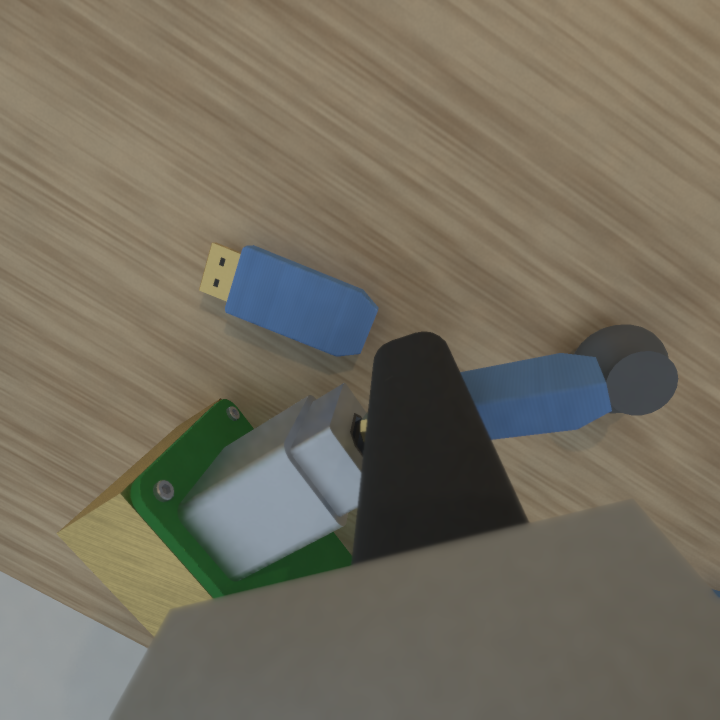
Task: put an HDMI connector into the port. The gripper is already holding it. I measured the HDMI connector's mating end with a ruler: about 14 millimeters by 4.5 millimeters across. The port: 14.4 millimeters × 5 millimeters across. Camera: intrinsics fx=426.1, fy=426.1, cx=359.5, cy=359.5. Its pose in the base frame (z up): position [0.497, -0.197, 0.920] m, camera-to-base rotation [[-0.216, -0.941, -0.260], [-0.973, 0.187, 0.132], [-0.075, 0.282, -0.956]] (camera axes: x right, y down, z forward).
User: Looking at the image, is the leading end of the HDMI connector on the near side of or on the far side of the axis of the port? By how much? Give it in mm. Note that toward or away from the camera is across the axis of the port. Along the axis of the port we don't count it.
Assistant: Far side, 1.1 mm
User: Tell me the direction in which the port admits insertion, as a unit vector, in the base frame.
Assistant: [-0.36, 0.93, 0.00]
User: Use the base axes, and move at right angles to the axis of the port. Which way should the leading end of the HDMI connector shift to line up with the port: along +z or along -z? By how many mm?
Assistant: +z, 1.6 mm
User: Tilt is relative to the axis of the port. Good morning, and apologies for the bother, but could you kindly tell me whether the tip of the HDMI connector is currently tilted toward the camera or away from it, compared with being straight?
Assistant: Away
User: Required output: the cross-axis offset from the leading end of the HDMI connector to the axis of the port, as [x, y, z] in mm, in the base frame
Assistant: [-1.1, -0.4, 1.6]
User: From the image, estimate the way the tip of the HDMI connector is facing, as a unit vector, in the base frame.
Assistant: [-0.11, 0.95, -0.29]
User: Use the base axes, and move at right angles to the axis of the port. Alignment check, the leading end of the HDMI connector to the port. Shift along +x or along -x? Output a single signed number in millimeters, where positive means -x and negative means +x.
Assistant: +1.1
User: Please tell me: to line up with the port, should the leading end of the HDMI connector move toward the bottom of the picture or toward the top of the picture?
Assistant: Down
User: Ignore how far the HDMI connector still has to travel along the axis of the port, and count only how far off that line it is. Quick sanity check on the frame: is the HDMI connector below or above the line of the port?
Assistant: Above
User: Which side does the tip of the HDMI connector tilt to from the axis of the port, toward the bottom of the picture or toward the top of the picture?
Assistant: Up
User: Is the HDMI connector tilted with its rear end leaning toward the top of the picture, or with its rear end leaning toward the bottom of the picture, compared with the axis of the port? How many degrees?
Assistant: Down, 19 degrees
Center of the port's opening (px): [360, 433]
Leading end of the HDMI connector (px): [370, 419]
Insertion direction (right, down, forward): [-0.83, 0.51, 0.22]
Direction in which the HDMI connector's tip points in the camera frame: [-0.88, 0.20, 0.43]
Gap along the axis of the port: 3.5 mm
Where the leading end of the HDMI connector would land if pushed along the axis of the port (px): [358, 426]
